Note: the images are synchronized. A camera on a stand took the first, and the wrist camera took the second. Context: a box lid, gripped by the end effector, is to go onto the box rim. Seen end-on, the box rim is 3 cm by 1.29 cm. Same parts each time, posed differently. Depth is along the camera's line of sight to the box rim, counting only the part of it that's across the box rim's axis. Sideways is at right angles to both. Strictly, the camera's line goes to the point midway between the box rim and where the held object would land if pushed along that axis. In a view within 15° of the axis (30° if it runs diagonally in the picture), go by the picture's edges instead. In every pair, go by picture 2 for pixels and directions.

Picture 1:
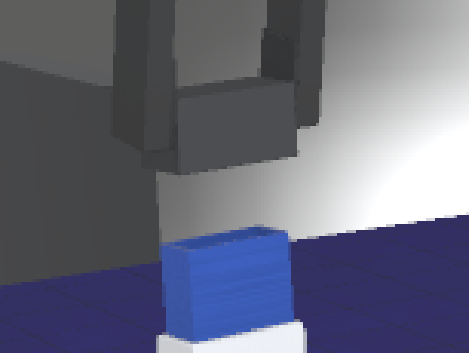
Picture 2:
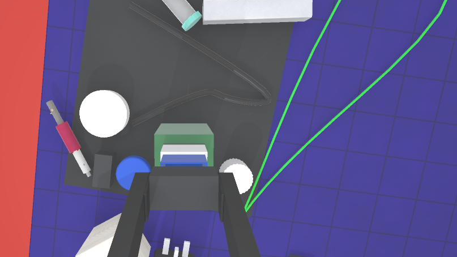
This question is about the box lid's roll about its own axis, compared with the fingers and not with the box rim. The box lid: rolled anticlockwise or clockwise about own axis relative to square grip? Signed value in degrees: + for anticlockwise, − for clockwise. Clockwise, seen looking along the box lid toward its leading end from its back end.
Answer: 0.0
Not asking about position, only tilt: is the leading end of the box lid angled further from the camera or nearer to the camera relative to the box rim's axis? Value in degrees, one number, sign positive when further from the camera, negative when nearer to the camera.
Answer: 0.0
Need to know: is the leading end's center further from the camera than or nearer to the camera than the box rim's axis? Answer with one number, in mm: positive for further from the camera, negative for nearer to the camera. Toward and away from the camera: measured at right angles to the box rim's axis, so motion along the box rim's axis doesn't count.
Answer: 0.0
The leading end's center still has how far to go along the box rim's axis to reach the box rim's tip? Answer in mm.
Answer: 19.2 mm

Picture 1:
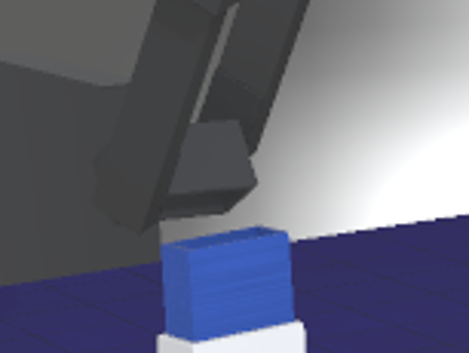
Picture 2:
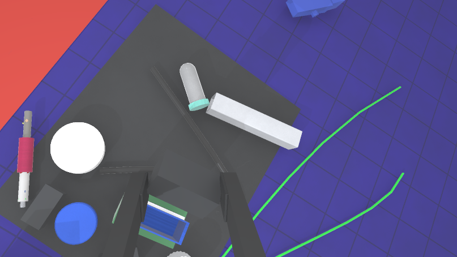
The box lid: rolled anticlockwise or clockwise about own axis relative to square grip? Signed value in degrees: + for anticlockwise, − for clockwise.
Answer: -13.6
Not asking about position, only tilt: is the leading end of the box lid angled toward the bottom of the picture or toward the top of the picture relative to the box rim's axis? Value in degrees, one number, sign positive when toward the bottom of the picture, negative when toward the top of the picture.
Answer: +26.8
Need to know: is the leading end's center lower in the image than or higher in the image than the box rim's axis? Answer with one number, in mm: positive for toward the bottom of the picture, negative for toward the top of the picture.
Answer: -17.3
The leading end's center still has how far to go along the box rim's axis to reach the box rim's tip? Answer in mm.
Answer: 5.8 mm

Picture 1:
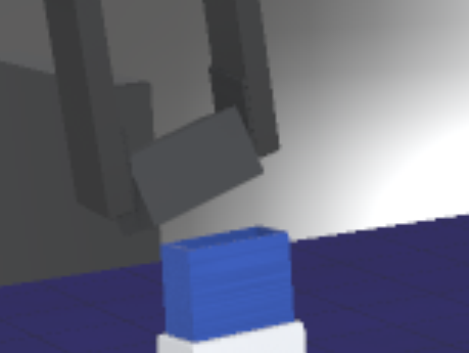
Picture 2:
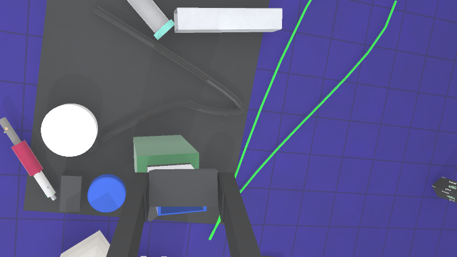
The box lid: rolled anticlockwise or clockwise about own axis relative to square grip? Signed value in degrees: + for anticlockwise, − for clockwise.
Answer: +0.9
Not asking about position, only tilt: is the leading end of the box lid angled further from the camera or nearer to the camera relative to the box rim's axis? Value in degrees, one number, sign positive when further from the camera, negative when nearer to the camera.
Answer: +19.9
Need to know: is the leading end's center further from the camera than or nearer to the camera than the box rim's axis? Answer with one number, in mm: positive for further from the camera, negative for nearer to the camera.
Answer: -12.4
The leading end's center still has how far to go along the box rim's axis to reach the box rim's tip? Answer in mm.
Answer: 6.7 mm
